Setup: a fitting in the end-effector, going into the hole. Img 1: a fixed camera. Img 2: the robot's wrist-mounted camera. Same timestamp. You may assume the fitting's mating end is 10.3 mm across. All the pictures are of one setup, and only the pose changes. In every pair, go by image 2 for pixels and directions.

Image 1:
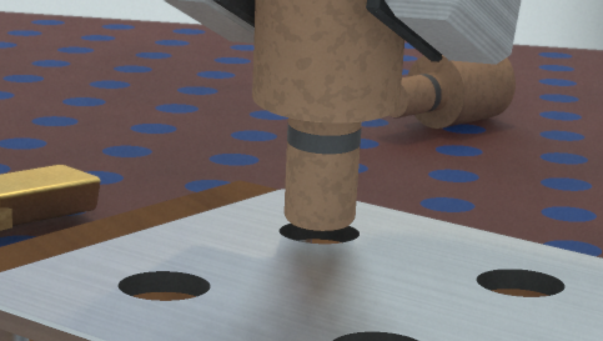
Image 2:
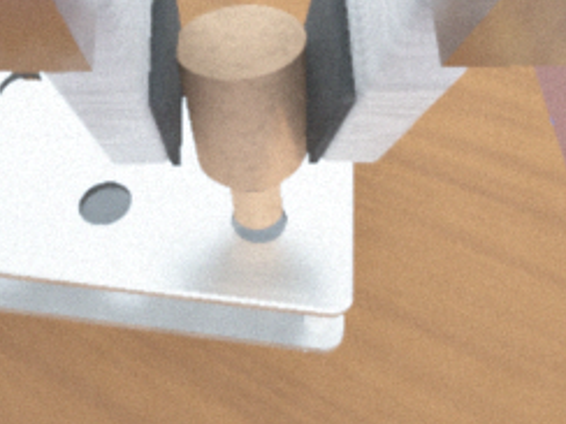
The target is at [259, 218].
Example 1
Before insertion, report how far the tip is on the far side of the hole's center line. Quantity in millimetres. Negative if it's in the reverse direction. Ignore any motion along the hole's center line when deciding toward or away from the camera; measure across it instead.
+1
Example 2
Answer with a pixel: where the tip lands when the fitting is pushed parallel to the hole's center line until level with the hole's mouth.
[257, 216]

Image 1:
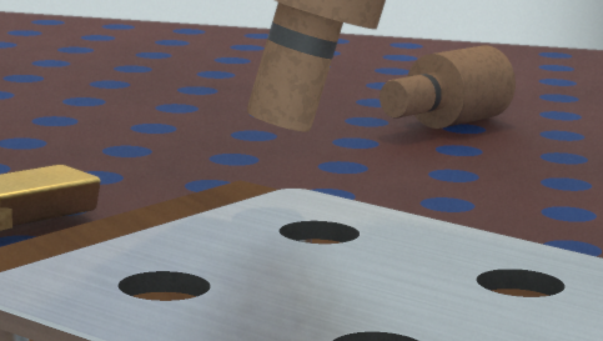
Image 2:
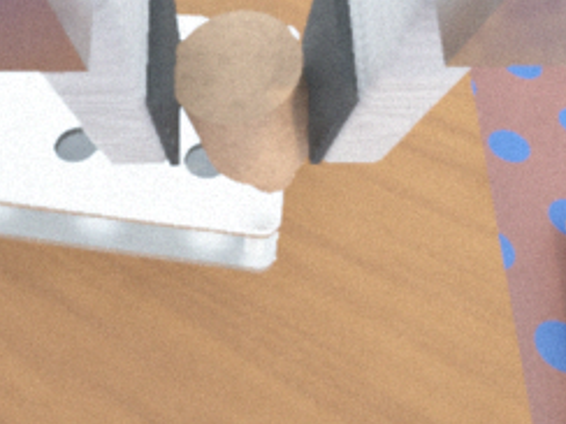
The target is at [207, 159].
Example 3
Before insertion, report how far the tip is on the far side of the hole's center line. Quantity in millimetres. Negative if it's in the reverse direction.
-12
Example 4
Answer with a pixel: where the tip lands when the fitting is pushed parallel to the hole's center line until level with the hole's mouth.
[267, 202]
